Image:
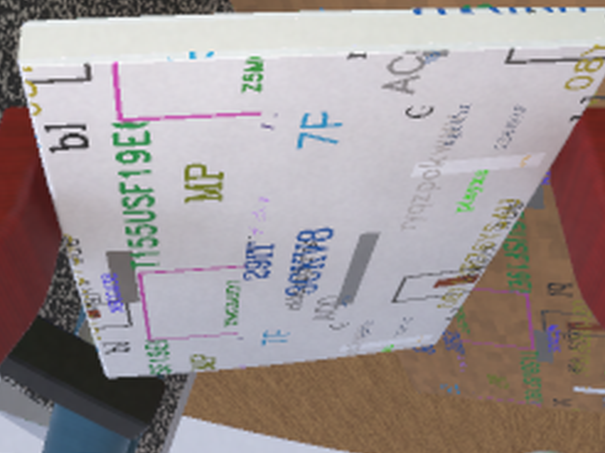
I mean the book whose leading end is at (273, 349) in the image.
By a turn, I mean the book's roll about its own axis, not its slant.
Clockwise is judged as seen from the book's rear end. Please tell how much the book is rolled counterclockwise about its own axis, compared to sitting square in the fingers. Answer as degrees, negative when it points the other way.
9
